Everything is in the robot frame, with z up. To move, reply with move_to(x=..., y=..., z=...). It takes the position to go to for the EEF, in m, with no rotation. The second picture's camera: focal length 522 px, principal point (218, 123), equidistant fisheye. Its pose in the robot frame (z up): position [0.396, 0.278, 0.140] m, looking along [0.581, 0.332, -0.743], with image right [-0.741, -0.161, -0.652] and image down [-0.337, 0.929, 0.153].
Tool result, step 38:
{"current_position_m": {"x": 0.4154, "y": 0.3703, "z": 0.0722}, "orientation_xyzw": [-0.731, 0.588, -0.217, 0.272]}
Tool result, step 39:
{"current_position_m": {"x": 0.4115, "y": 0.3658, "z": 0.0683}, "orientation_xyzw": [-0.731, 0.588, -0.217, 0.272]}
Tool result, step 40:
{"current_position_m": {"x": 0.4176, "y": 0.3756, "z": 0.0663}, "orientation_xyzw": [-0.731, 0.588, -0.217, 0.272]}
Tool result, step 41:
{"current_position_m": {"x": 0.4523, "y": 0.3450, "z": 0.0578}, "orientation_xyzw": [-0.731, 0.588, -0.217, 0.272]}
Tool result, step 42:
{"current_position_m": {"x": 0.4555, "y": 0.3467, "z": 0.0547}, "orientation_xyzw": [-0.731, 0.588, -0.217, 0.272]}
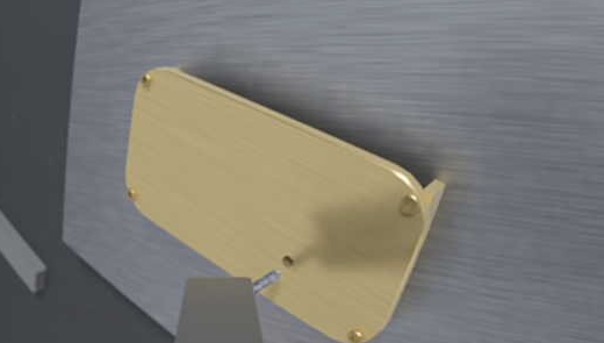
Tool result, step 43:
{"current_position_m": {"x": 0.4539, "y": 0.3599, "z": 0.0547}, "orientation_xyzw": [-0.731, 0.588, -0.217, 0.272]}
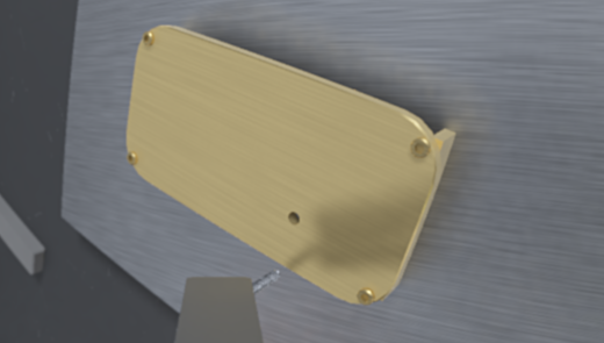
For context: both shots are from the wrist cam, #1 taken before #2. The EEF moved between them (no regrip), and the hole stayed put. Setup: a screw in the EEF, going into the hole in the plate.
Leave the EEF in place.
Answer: move_to(x=0.4539, y=0.3599, z=0.0547)
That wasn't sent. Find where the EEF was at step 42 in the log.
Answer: {"x": 0.4555, "y": 0.3467, "z": 0.0547}
